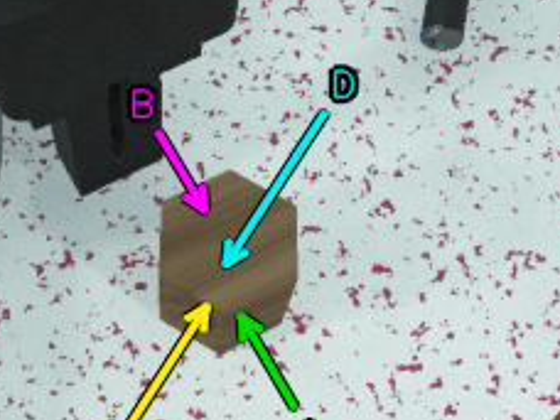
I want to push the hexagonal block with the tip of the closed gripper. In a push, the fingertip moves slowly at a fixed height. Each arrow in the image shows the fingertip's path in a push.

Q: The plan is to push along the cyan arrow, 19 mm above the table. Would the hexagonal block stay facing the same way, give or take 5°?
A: Yes
